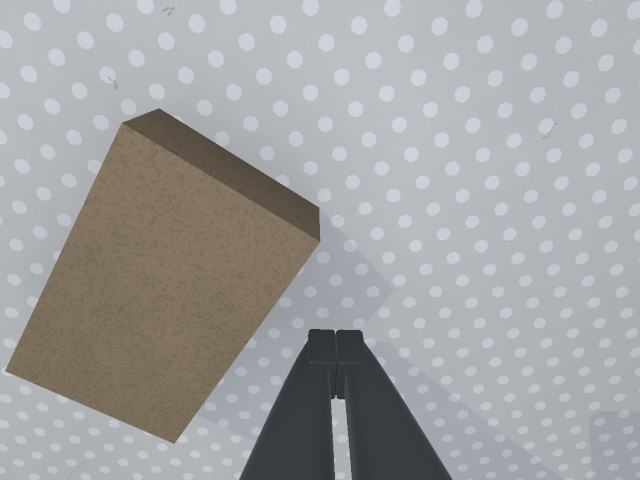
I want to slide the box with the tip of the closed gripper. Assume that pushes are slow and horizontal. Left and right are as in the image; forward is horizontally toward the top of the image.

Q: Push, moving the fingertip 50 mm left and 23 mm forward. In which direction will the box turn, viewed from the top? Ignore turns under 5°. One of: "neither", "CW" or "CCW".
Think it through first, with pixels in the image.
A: The push goes from [334, 346] to [183, 290].
In the image, it goes mostly left.
The center of mass is at [167, 286].
The push's line passes through the center of mass.
Pushing left, through the center of mass, slides it with almost no turn.
Answer: neither

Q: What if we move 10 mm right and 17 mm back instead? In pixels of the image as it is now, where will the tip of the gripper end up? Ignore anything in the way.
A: [360, 383]
